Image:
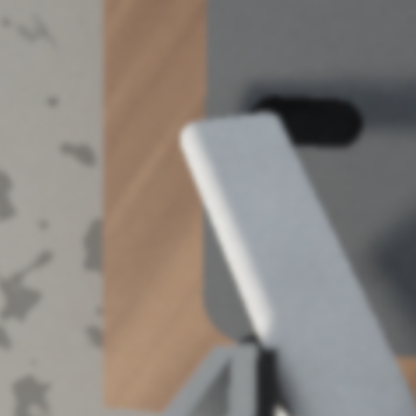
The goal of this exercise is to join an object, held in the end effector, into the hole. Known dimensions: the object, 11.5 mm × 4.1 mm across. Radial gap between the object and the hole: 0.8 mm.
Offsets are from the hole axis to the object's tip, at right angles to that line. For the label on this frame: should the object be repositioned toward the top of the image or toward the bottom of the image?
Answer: Top

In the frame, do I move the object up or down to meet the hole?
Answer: up
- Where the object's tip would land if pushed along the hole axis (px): (238, 126)
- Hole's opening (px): (306, 122)

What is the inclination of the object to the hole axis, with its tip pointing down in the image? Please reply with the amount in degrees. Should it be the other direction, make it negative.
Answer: -23

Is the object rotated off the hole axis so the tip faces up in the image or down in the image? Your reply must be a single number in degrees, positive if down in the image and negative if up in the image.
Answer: -23
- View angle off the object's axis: 36°
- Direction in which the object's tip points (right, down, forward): [-0.26, -0.66, 0.70]

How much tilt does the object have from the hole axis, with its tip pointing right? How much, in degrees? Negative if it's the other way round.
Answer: -24

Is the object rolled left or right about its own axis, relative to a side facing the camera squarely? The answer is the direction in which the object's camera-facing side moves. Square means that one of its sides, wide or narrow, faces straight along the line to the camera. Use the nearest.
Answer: Right
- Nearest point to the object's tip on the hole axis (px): (300, 129)
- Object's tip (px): (231, 133)
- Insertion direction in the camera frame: [0.16, -0.33, 0.93]
